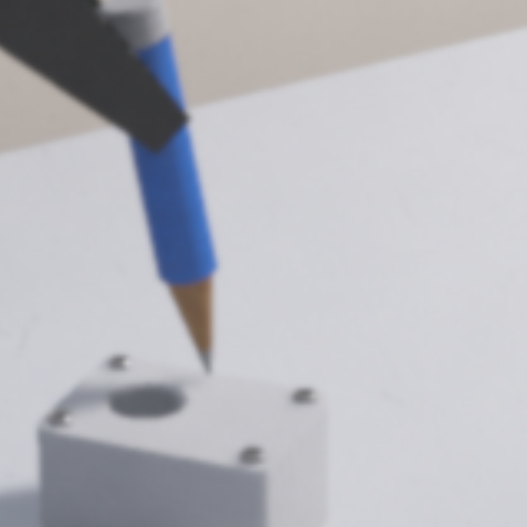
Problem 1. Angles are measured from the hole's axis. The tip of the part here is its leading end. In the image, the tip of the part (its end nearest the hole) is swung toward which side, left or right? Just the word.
right

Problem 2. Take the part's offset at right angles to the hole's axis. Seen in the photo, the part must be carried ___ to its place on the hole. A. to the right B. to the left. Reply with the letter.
B

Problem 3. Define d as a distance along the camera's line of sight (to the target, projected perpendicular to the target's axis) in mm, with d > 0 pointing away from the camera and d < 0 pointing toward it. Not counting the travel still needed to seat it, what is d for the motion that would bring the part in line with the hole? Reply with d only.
-12.0

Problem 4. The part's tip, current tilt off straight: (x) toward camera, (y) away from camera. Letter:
y
